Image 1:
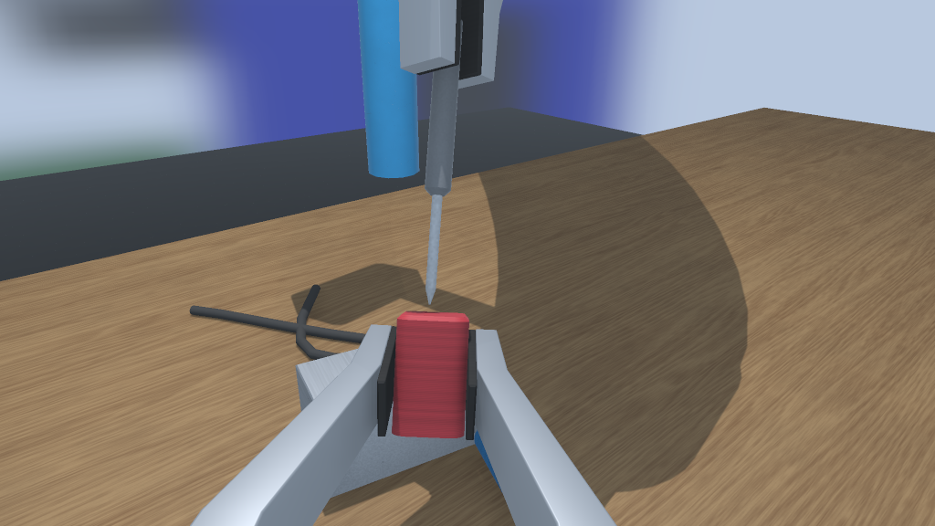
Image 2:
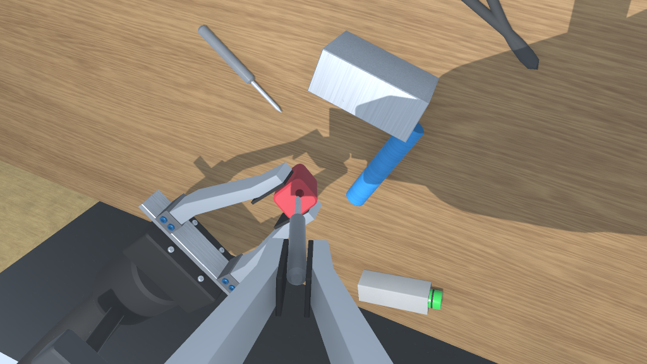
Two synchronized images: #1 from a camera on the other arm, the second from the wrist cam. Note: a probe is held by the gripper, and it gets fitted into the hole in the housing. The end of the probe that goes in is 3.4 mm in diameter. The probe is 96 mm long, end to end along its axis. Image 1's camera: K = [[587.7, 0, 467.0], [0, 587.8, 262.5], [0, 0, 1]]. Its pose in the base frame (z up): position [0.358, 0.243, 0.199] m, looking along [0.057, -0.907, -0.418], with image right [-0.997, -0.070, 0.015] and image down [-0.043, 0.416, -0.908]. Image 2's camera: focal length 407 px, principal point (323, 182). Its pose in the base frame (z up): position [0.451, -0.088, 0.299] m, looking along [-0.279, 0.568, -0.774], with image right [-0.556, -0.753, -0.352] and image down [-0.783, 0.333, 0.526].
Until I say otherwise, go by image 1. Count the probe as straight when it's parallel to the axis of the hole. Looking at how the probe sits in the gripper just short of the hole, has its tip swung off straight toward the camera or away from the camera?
Its tip has swung 2° toward the camera.
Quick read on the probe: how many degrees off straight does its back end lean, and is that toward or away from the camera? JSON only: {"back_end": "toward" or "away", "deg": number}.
{"back_end": "away", "deg": 2}
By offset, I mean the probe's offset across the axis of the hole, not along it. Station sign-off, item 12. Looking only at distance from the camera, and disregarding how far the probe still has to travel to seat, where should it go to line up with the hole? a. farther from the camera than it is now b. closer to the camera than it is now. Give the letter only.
a
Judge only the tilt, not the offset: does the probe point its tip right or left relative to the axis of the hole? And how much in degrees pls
Left, 1°
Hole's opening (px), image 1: (429, 312)
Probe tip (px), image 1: (429, 304)
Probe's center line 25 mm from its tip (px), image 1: (435, 228)
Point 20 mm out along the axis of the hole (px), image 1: (431, 251)
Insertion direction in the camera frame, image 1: [-0.04, 1.00, -0.03]
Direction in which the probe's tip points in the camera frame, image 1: [-0.07, 1.00, -0.05]
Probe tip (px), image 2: (297, 196)
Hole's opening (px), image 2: (299, 193)
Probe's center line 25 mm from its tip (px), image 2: (297, 211)
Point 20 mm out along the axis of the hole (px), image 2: (298, 205)
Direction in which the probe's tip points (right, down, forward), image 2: [-0.05, -0.33, 0.94]
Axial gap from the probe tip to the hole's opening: 2.8 mm
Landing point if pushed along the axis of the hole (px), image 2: (298, 194)
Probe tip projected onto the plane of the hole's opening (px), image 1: (429, 312)
